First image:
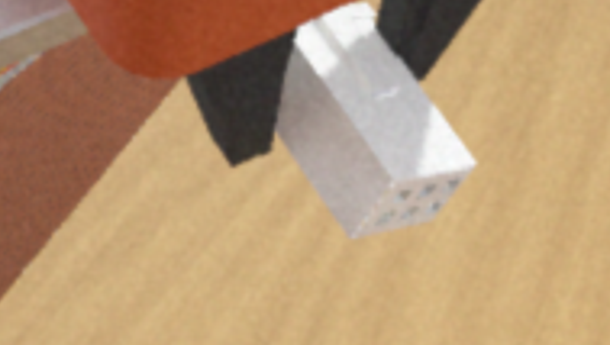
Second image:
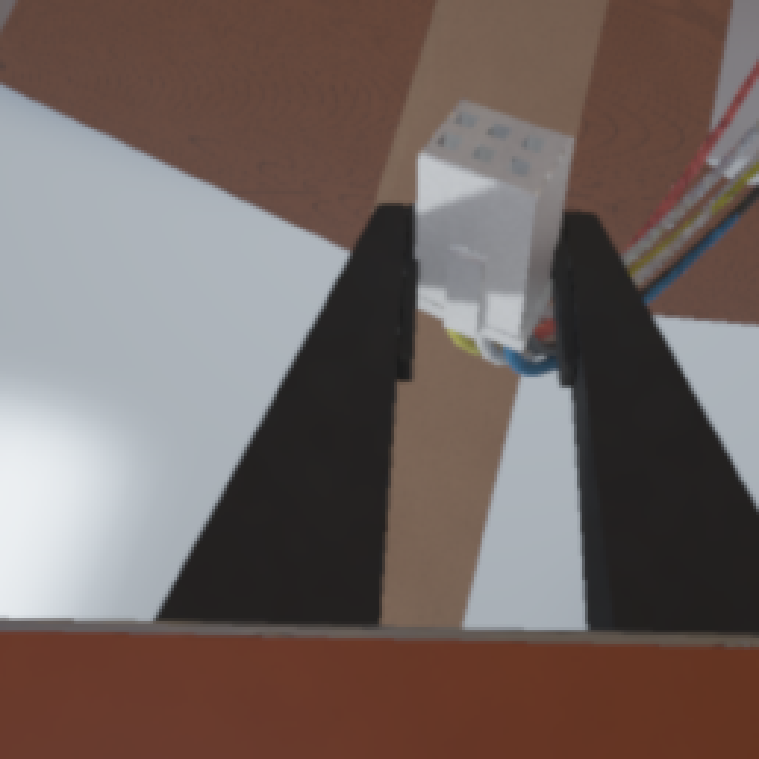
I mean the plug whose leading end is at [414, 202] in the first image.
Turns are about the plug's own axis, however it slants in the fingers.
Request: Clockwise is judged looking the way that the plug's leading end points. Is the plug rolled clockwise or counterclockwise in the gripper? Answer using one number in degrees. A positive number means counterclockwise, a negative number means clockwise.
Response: 25.5
